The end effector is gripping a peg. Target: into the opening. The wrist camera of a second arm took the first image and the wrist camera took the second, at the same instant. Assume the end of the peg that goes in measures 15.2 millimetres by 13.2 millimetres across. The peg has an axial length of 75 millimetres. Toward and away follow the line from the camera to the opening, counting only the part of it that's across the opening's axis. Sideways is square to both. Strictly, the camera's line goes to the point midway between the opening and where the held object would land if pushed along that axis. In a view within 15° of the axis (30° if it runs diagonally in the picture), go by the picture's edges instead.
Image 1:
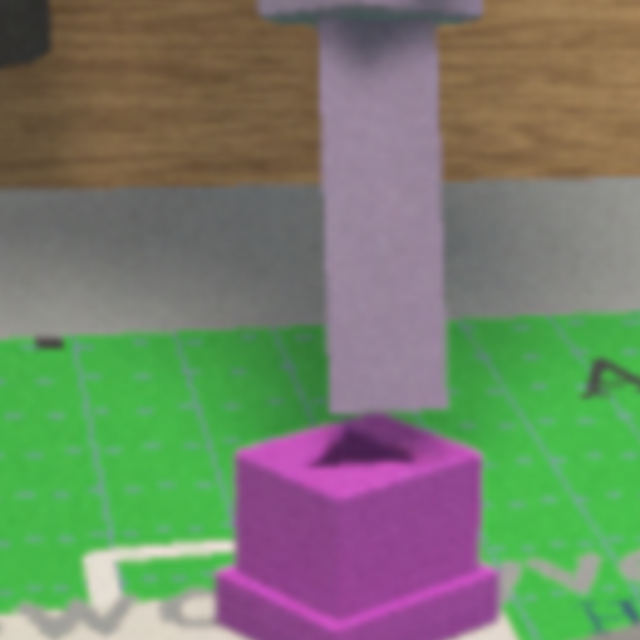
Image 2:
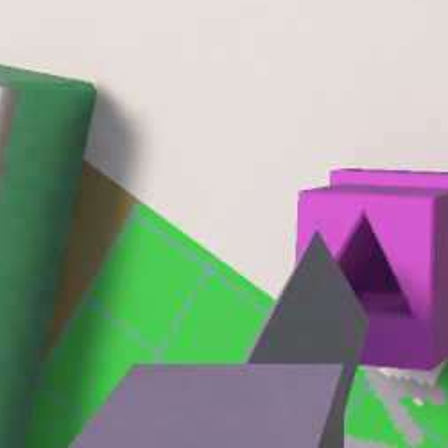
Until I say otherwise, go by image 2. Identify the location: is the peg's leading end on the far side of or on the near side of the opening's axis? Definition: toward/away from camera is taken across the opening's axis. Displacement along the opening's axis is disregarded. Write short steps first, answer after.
Image 2: tip at [317, 289], opening at [361, 279]
Image 1: tip at [384, 409], opening at [359, 450]
Let g be the gap along the axis, d the offset away from image 2's camera, and s the offset downward in image 2
s ≈ -1.0 mm
In image 2 it looks 6.4 mm out along the axis: 0.37 g + 0.93 d + 0.01 s = 6.4
In image 1 it looks 5.6 mm out along the axis: 0.93 g - 0.17 d + 0.32 s = 5.6
Solving: g = 7.1 mm, d = 4.1 mm
So: Far side
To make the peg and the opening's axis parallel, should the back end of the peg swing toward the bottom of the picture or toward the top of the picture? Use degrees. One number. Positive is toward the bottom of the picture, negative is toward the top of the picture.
-14
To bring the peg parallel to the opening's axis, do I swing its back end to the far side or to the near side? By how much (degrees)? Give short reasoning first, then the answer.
Tip at [317, 289]
30 mm back along its center line: [280, 373]
If it were straight, that would be at [219, 328]
The difference has a component of 39.1 px to the near side
At about 7.89 px/mm, that's 39.1 / 7.89 = 5.0 mm
Its back end leans asin(5.0 / 30) = 10° that way, so its tip points to the far side
So: 10° to the far side
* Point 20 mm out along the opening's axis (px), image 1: [360, 311]
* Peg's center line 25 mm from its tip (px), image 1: [378, 224]
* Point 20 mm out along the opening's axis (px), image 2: [308, 301]
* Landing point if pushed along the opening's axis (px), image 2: [335, 282]
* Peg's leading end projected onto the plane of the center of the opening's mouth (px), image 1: [383, 458]
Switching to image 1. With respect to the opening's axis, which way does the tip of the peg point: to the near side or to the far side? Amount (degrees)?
17° to the near side
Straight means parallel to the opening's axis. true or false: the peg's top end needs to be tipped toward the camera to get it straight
true
